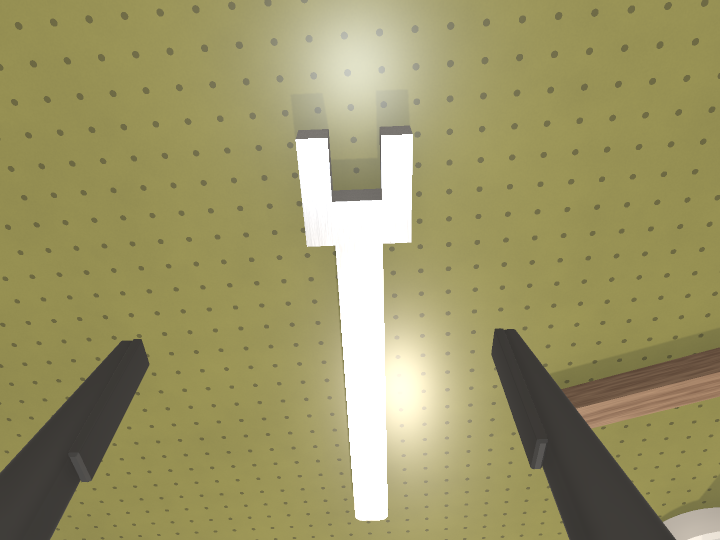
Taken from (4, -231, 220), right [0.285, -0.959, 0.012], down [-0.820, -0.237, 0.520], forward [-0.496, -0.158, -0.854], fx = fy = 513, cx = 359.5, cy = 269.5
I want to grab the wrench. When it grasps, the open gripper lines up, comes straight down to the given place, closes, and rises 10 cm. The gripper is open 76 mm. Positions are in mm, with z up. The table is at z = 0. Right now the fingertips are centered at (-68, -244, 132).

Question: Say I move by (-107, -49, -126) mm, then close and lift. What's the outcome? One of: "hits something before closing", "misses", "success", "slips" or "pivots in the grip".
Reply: success
